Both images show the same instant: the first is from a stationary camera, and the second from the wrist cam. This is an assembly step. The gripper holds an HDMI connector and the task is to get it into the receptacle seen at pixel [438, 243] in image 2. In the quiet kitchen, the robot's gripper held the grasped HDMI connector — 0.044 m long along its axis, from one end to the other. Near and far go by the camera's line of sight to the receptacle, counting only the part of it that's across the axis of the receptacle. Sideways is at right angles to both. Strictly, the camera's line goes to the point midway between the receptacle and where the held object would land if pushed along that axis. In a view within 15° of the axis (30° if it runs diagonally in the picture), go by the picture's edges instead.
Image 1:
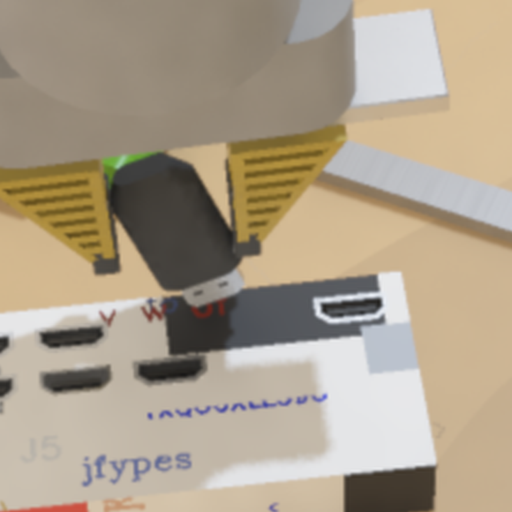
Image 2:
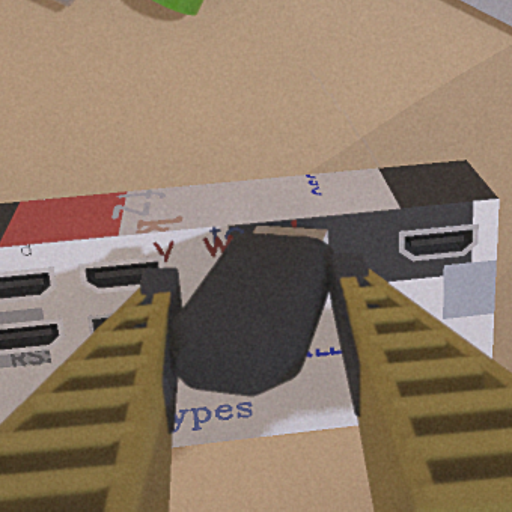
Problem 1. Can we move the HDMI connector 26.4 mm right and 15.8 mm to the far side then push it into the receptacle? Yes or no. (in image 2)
No. Swing the HDMI connector's back end 16° right and 13° to the far side, pivoting on its leading end. Then make that move, and push it straight in.
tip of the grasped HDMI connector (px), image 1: [216, 293]
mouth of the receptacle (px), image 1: [352, 308]
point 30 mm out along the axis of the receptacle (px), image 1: [352, 227]
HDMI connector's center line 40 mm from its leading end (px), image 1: [148, 180]
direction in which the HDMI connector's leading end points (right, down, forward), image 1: [0.38, 0.68, 0.63]
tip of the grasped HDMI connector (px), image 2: [292, 238]
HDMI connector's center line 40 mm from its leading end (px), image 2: [230, 355]
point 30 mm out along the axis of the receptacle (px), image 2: [496, 339]
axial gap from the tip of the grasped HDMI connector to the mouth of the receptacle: 2.7 mm
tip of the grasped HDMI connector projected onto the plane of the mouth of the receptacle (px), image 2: [291, 231]
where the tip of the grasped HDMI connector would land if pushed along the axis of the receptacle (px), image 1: [217, 300]
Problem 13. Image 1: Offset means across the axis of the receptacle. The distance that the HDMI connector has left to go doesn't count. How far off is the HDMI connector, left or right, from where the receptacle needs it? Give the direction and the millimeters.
30.6 mm left
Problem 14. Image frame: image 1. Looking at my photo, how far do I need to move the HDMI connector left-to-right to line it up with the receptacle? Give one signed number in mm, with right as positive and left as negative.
+30.6 mm
